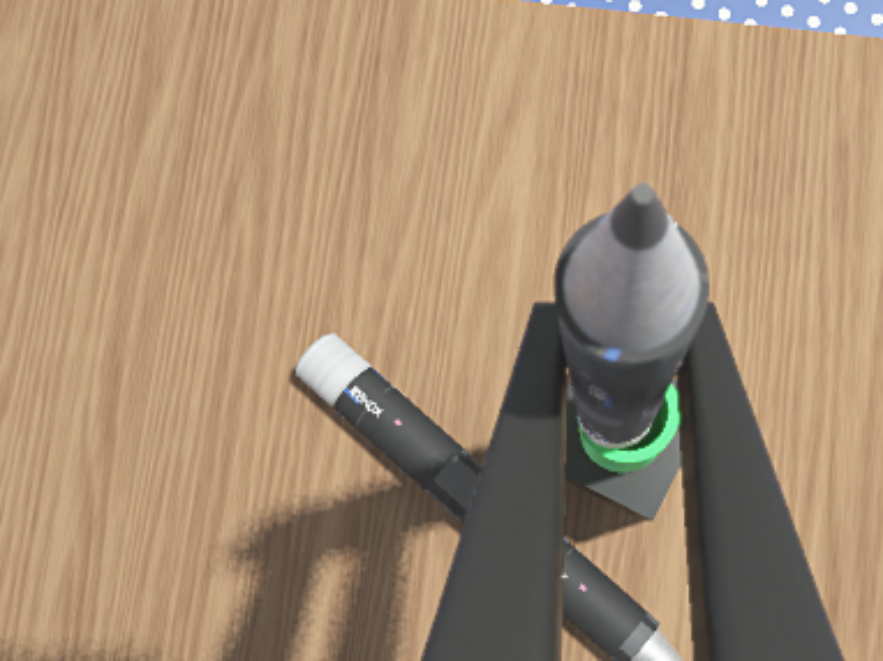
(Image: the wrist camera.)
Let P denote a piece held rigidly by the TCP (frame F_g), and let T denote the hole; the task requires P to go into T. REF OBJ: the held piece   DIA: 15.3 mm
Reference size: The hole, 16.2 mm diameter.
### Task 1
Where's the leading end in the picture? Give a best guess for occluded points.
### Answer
[615, 410]
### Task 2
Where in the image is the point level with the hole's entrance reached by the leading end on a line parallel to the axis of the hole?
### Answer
[615, 410]
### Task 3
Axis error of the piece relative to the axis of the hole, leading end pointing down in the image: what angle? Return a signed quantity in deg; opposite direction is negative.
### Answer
0
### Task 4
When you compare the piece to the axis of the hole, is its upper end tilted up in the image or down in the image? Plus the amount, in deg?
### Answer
0°
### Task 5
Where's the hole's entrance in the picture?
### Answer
[628, 410]
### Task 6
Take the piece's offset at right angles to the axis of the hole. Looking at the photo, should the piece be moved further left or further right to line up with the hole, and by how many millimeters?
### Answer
Further right, 2 mm
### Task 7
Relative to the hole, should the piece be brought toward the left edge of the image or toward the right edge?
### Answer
It should be brought toward the right edge.
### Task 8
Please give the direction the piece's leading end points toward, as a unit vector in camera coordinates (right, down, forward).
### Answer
[0.00, 0.15, 0.99]
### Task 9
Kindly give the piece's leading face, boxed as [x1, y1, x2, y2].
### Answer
[582, 377, 649, 443]
